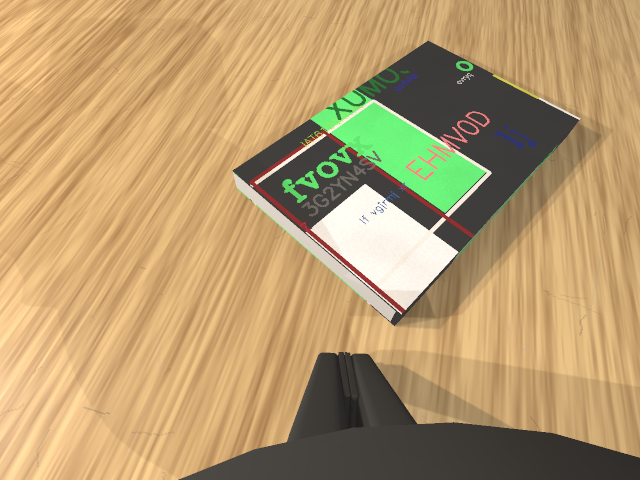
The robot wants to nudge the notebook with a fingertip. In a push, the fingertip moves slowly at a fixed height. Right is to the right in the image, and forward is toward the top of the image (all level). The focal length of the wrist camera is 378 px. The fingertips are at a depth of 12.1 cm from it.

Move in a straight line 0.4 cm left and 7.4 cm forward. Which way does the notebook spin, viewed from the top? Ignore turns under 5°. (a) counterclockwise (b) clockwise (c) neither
b

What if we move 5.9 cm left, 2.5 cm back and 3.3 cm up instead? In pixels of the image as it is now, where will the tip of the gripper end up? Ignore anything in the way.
[74, 449]
